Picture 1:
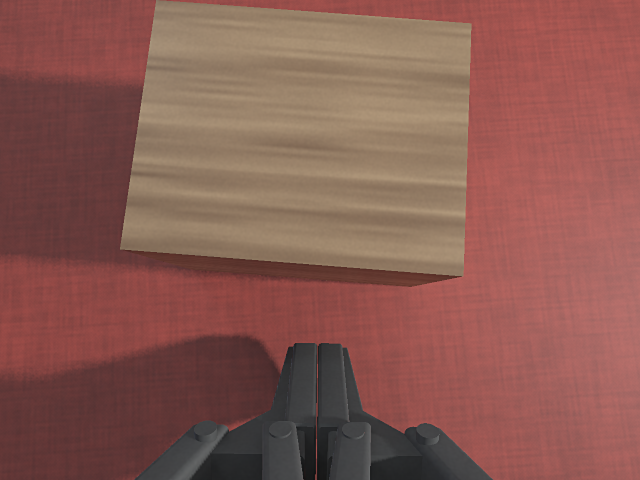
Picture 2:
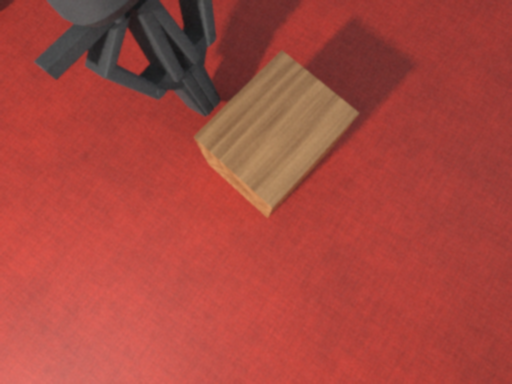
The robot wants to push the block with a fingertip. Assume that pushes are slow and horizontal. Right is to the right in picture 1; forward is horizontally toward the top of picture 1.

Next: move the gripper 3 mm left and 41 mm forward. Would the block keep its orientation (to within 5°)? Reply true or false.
true

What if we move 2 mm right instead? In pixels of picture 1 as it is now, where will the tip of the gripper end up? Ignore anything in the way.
[325, 378]

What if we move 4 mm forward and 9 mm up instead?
[317, 370]

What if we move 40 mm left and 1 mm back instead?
[181, 380]
